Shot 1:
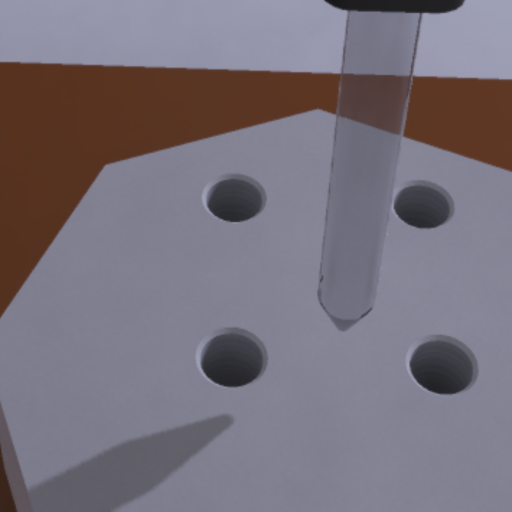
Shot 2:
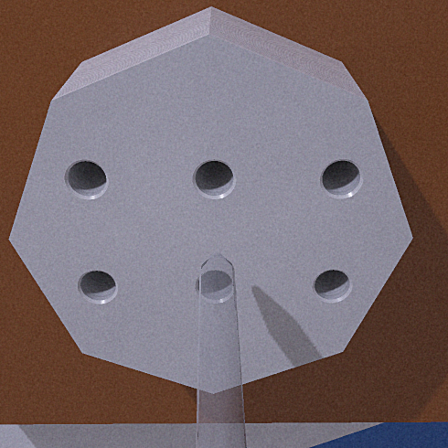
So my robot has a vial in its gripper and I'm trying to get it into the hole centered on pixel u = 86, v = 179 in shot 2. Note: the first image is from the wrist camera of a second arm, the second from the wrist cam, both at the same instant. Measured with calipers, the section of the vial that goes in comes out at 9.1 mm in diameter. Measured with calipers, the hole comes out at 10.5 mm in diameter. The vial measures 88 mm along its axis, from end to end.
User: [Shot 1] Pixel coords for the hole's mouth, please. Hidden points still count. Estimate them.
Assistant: (422, 204)
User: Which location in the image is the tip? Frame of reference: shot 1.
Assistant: (342, 325)
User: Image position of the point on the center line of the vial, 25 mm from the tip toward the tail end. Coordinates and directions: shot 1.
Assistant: (356, 226)
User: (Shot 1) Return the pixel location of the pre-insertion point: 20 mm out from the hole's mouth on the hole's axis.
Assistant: (438, 129)
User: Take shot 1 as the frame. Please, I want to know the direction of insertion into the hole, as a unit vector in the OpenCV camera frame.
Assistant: [-0.02, 0.72, 0.69]
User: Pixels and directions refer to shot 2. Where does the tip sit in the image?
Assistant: (216, 255)
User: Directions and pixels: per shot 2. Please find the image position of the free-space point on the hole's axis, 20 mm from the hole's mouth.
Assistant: (71, 213)
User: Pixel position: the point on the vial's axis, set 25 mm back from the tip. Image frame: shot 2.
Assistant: (218, 312)
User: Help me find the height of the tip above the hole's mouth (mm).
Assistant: 10.9
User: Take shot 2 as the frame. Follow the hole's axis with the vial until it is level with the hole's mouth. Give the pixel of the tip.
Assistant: (217, 235)
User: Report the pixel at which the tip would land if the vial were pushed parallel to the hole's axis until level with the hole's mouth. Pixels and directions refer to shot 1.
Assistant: (336, 364)
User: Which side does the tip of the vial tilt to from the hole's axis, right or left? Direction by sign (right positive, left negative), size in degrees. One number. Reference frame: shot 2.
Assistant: -1
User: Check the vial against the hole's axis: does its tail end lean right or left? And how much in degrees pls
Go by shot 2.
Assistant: 1 deg right
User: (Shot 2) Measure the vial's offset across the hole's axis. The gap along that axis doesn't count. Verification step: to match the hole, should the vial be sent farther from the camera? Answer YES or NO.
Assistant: NO
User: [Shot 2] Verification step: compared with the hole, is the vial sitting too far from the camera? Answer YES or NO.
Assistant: YES
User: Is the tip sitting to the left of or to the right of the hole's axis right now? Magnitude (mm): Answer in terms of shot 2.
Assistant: 38.5 mm right
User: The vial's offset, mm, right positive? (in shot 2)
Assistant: 38.5 mm
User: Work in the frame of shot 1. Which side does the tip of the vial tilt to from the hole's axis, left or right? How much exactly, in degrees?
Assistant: 1 deg right
